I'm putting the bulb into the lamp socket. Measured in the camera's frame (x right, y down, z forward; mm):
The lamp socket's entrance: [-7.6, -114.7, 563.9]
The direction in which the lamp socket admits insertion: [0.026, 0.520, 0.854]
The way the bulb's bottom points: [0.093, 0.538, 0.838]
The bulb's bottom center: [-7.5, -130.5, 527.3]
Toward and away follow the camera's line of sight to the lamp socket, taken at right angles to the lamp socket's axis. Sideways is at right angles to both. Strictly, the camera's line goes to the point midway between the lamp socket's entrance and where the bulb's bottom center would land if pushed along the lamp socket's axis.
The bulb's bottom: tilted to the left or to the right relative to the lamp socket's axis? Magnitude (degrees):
4° right
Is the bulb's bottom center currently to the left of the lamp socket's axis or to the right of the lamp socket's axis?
right
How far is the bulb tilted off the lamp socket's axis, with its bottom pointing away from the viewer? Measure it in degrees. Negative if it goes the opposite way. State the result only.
-2
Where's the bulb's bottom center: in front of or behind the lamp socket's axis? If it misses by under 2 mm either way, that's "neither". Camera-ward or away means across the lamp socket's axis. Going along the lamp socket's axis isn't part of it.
in front
